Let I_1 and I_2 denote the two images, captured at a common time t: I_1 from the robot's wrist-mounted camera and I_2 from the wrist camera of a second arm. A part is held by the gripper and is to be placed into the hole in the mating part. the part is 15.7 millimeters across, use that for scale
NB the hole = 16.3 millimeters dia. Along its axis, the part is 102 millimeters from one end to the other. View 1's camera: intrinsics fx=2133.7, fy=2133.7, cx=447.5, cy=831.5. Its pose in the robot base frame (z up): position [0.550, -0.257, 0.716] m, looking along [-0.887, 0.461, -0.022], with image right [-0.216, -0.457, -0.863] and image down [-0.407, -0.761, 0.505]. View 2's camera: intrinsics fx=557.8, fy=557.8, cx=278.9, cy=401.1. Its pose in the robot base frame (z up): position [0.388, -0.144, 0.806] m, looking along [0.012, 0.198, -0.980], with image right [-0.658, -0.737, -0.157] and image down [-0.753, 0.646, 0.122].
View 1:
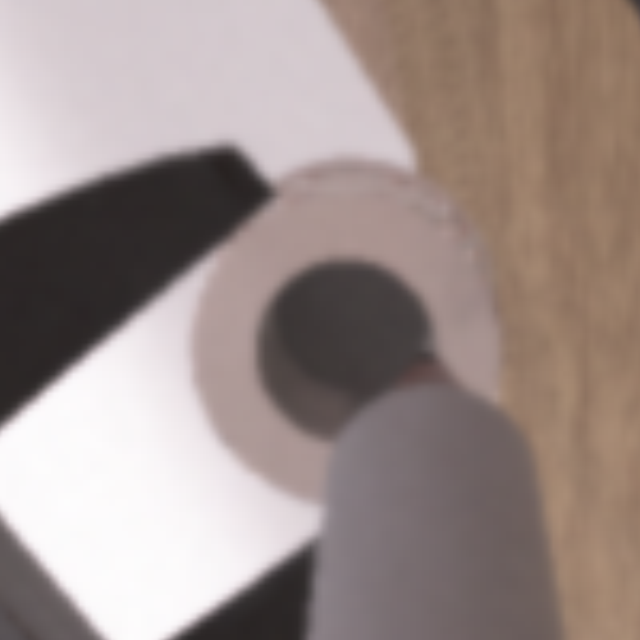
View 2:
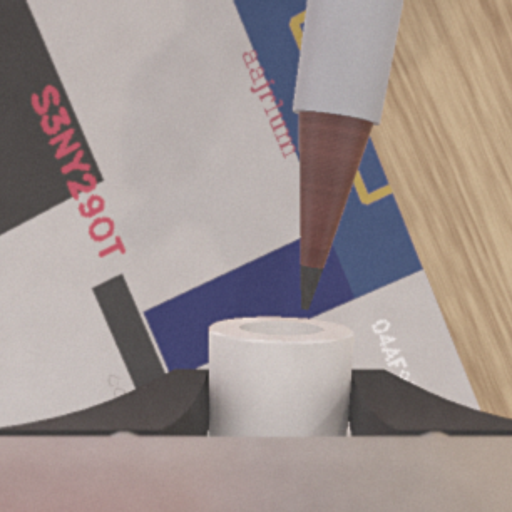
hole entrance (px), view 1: (346, 352)
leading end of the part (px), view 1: (428, 360)
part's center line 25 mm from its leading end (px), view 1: (431, 447)
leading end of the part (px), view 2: (304, 308)
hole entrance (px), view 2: (281, 327)
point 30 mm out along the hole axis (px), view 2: (286, 160)
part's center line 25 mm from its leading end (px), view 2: (326, 176)
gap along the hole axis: 3 mm
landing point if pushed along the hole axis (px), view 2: (304, 323)
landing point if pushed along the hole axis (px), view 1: (427, 355)
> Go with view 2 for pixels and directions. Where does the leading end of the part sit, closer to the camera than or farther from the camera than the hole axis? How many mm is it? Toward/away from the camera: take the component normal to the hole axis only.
6 mm farther
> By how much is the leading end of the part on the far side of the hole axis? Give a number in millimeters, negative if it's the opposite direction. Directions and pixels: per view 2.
6
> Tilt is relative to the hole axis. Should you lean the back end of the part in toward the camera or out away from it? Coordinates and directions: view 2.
away
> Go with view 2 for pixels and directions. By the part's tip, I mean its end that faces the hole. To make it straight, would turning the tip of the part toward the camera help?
Yes
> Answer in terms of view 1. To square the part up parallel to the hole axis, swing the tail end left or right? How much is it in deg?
1° right
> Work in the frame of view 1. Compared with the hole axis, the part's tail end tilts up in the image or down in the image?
down
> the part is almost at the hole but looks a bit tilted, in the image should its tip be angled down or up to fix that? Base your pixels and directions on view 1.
its tip should be angled down.
